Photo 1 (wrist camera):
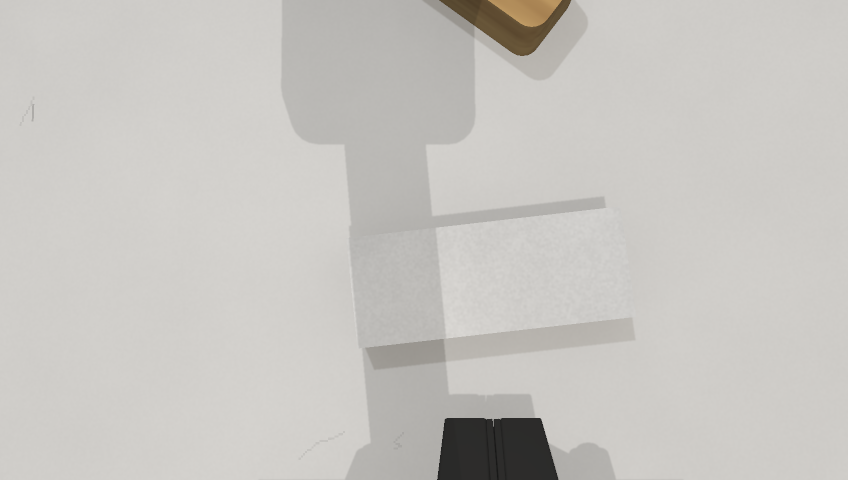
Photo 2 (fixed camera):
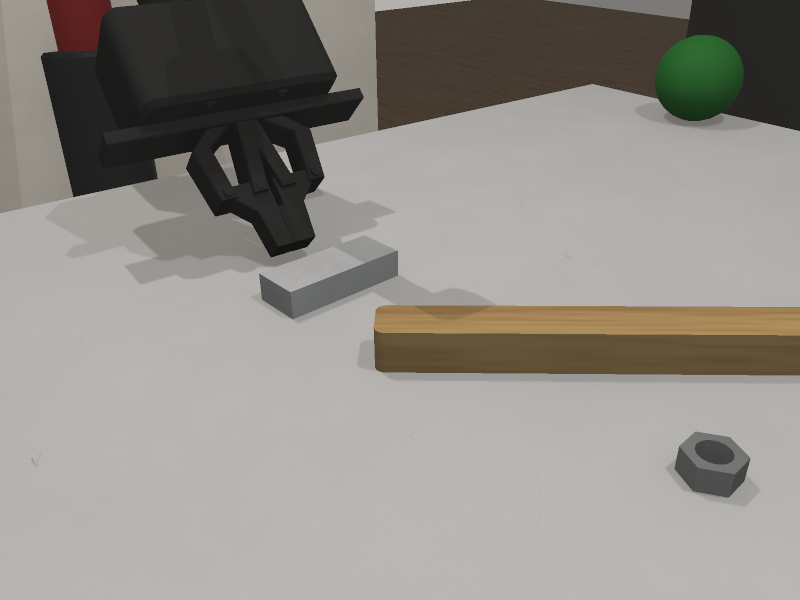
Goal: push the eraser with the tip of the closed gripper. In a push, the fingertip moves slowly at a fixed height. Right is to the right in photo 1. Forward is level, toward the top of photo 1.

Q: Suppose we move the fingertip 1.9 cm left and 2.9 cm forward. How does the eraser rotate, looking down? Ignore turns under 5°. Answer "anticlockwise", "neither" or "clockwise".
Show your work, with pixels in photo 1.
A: The push goes from [491, 437] to [398, 294].
In photo 1, it goes mostly up.
The center of mass is at [487, 278].
The push's line passes left of the center of mass.
Pushing up, left of the center of mass, turns it clockwise.
Answer: clockwise

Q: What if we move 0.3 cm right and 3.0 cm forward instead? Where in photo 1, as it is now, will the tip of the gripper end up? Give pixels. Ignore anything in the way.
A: [505, 288]

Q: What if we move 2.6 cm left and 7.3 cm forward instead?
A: [365, 81]
